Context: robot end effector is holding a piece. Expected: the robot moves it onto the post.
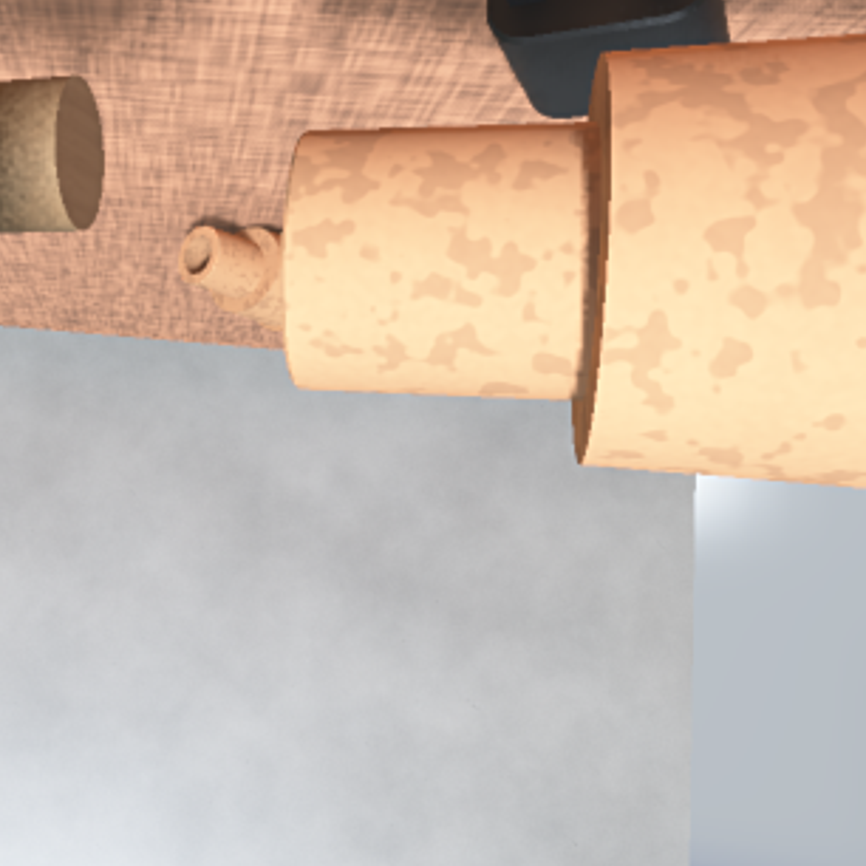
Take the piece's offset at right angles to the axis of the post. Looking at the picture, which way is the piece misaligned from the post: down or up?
Down
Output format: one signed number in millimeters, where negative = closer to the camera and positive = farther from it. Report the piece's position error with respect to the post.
-2
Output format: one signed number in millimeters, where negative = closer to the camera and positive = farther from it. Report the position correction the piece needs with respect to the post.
2
